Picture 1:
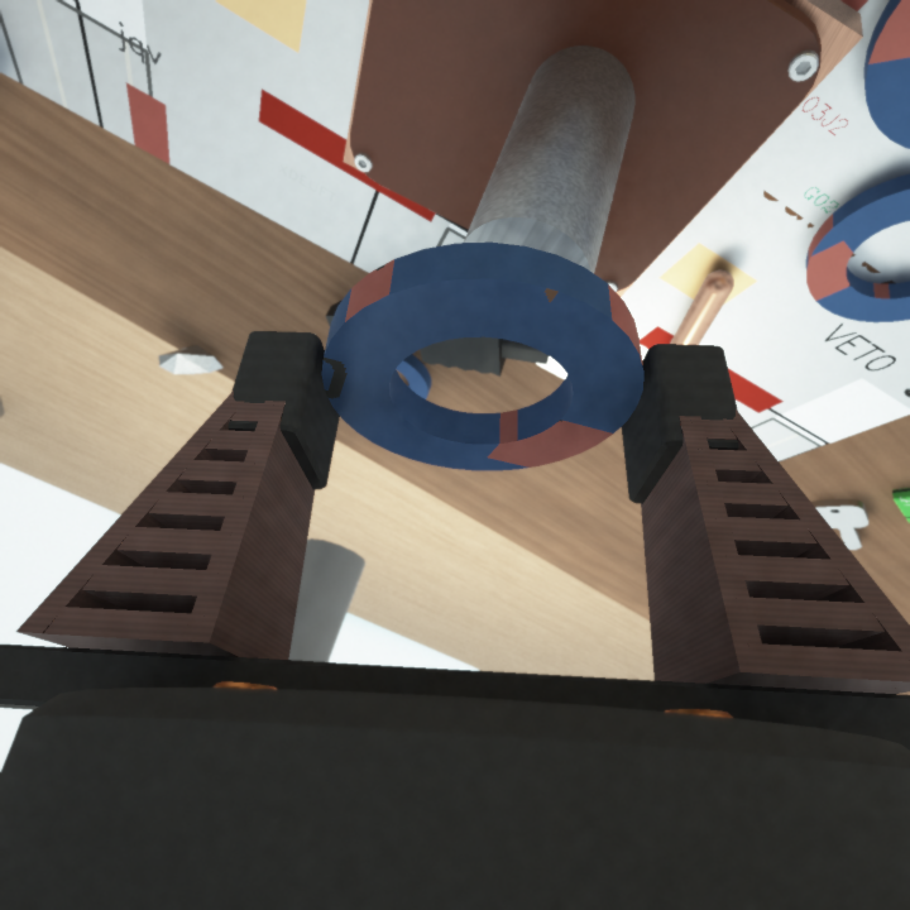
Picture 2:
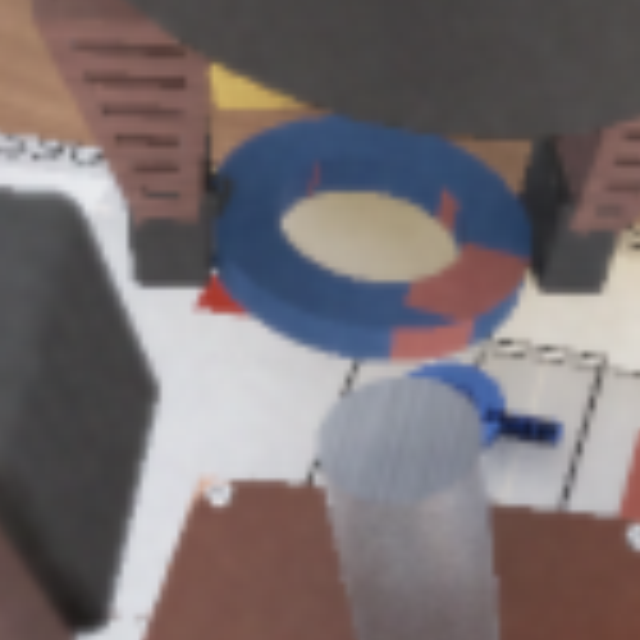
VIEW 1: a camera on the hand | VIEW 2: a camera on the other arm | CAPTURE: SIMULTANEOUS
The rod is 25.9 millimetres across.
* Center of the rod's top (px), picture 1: (522, 276)
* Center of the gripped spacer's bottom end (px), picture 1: (481, 364)
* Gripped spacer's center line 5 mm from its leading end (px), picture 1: (480, 391)
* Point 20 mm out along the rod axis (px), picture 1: (496, 355)
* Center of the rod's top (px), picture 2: (399, 438)
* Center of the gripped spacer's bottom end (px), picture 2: (368, 250)
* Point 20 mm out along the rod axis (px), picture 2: (386, 348)
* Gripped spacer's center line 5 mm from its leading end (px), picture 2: (372, 223)
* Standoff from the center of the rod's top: 30.2 mm
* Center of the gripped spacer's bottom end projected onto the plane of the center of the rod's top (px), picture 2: (388, 392)
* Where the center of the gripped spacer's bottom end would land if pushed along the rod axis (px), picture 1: (526, 233)
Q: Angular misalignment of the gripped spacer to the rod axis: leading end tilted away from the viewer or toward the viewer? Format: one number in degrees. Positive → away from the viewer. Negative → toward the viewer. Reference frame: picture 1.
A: 3
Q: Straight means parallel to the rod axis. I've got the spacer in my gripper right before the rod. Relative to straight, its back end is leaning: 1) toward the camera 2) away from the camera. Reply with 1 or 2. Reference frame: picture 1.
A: 1
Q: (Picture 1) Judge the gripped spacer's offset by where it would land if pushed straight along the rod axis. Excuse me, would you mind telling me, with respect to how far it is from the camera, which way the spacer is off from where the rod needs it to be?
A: Too near the camera
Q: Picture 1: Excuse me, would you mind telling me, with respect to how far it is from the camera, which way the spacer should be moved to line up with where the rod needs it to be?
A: Farther from the camera
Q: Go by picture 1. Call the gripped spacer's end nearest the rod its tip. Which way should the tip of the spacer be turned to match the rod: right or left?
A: Right
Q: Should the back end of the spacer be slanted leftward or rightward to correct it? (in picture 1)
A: It should be slanted leftward.
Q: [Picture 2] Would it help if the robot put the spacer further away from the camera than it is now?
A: No
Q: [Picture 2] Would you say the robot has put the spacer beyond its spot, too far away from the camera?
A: Yes
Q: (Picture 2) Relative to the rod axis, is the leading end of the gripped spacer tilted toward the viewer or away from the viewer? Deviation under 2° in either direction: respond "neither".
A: neither
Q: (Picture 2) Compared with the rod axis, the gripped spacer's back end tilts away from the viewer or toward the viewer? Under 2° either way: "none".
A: none
